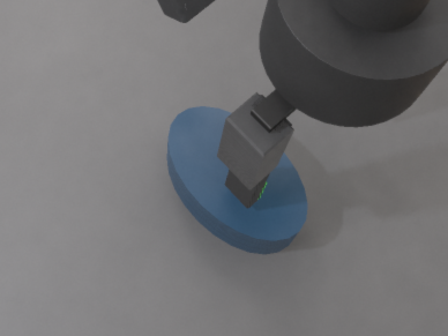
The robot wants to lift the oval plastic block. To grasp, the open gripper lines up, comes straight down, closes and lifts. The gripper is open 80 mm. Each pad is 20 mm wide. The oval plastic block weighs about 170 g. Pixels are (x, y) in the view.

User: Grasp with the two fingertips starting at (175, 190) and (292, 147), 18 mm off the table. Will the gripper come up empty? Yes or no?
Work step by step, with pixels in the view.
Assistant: Way in: clear.
The fingers overlap it by 21 mm from their tips.
Width at the pads: 64 mm
Once gripped, the pads press on it head-on.
Weight: about 170 g
Center of mass: (233, 180), 8 mm horizontally from the middle of where it's gripped
The pads can hold that.
Answer: No
